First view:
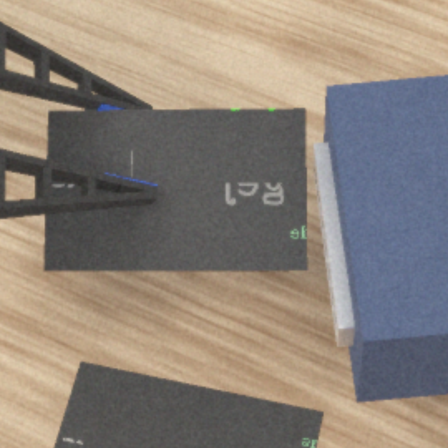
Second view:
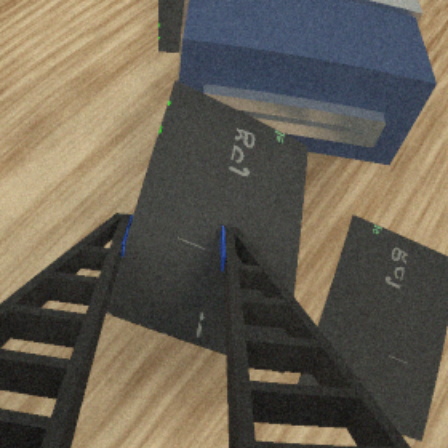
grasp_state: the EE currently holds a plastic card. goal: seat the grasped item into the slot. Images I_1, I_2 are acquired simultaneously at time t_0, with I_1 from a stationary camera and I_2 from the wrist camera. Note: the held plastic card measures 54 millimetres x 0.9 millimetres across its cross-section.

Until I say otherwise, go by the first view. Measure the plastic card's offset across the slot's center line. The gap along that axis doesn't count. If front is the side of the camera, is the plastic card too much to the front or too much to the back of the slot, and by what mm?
Too much to the back, 5.7 mm.

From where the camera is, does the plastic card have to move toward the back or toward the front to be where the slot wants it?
front

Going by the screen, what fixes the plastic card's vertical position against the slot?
Bring it lower

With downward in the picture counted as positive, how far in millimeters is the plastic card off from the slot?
-18.0 mm

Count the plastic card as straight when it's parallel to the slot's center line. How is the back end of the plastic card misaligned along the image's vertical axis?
Tilted up

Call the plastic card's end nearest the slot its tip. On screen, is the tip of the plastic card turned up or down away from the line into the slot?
down

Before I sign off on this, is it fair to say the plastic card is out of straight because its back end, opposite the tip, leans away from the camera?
Yes

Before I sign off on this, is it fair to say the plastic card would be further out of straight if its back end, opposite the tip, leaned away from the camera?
Yes

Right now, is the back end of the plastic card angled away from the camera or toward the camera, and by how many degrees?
Away from the camera, 3 degrees
